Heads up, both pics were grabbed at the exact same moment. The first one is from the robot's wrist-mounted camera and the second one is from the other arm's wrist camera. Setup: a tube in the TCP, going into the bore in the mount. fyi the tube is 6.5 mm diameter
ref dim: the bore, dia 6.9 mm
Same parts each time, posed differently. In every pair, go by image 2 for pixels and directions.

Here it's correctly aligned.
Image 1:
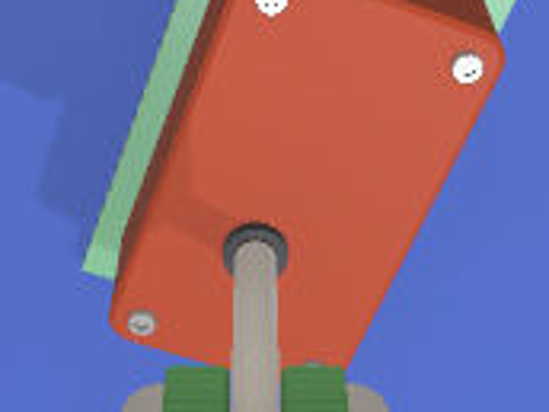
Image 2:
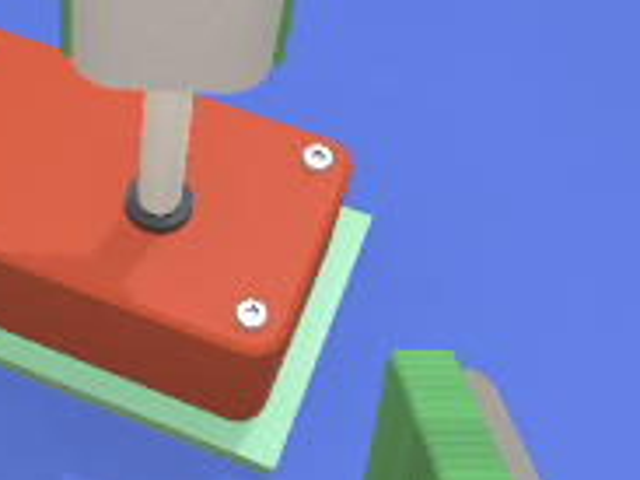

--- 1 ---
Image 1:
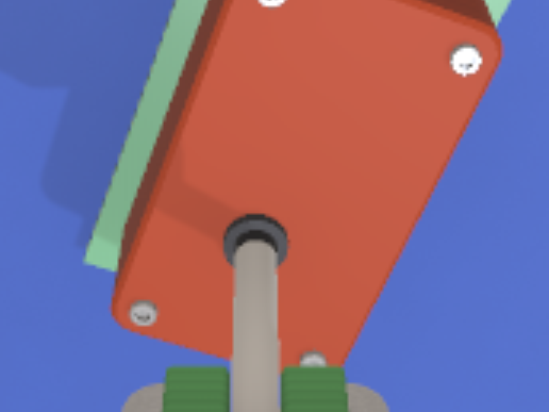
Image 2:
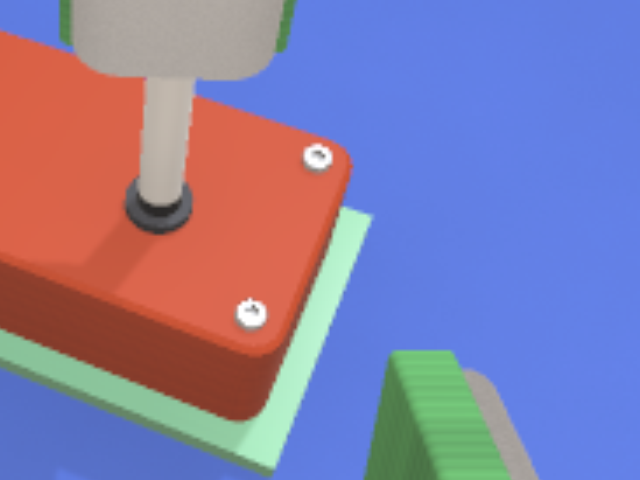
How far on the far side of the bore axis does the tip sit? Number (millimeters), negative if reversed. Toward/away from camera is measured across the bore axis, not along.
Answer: 0.0
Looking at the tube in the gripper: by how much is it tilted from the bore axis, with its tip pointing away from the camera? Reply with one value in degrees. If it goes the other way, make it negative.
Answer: 0

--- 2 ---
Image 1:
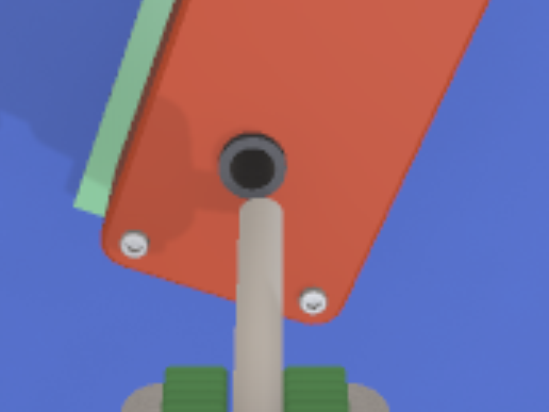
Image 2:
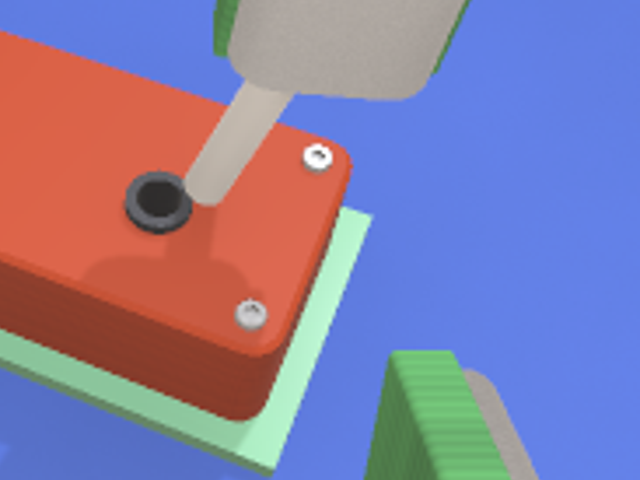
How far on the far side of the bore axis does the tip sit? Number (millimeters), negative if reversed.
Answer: 1.8

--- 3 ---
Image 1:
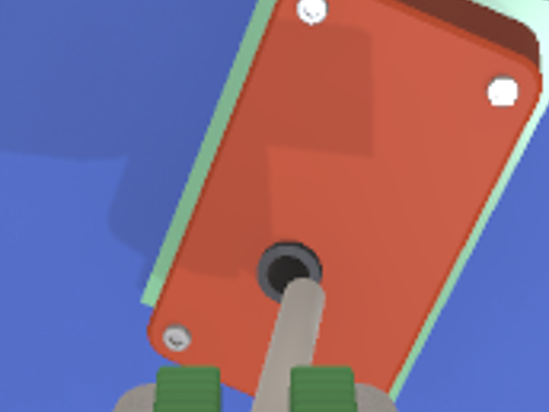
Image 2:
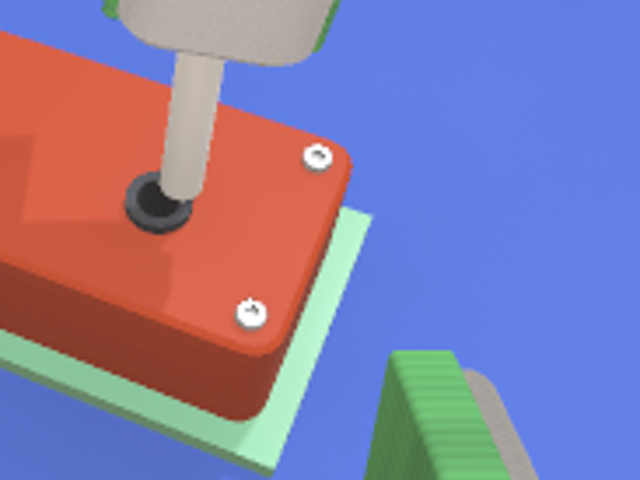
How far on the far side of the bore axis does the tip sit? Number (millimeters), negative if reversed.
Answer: 2.9
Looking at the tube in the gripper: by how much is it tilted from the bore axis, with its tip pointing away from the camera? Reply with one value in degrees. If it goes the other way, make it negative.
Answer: -3
